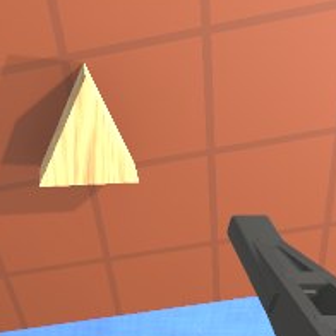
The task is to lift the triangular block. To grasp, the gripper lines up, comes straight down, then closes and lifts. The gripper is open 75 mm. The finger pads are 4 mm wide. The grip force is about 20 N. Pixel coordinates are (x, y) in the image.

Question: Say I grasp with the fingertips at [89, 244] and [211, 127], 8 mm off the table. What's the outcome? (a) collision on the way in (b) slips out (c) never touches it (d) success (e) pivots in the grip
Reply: c
